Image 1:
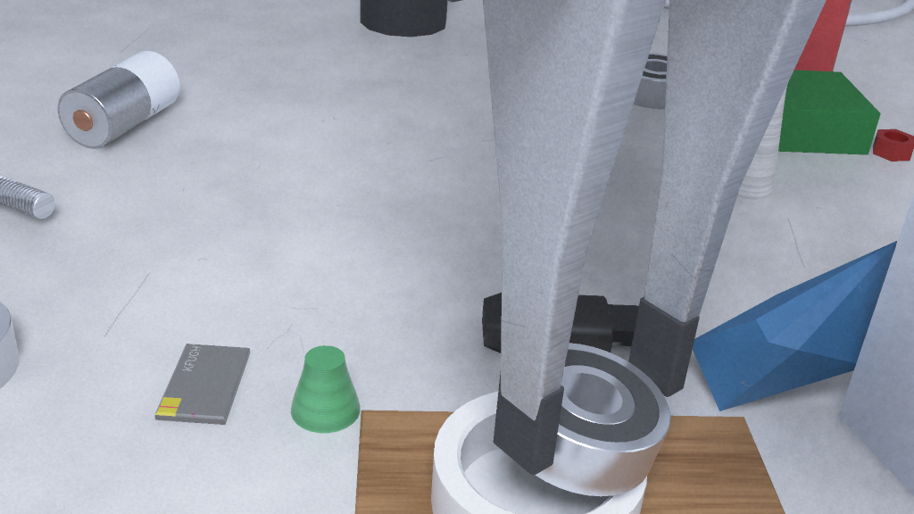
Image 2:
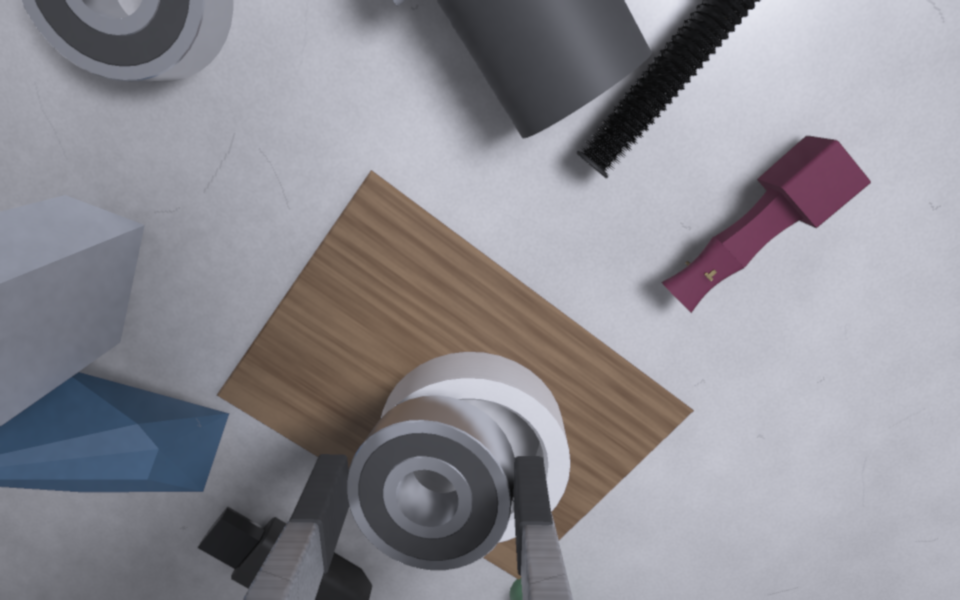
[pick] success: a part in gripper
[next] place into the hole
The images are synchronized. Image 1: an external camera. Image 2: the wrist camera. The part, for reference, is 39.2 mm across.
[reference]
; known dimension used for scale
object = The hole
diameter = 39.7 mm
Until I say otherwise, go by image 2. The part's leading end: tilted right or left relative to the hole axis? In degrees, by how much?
8° right
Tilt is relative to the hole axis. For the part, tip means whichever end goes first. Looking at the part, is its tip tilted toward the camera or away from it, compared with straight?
away
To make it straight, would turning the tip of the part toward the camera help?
Yes
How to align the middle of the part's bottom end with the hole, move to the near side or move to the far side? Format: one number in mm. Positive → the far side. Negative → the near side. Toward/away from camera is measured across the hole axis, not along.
3.3
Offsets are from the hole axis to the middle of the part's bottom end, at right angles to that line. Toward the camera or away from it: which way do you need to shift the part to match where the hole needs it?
Away
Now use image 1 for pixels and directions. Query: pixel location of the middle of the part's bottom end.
[575, 437]
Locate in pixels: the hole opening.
[540, 456]
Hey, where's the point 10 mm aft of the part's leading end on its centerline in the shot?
[587, 406]
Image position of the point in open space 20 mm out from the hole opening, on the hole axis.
[548, 394]
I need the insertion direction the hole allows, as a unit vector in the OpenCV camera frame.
[-0.06, 0.85, 0.53]
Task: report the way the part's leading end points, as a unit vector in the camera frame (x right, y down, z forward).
[-0.23, 0.82, 0.52]
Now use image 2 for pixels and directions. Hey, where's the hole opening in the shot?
[470, 467]
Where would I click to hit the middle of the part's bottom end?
[439, 466]
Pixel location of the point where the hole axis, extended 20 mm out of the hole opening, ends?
[467, 519]
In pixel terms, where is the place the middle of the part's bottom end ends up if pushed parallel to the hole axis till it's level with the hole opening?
[441, 454]
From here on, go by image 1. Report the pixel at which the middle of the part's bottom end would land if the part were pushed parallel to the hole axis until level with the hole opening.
[572, 453]
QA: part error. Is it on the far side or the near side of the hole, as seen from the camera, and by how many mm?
Far side, 3.3 mm
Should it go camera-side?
Yes.
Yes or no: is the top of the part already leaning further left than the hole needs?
no
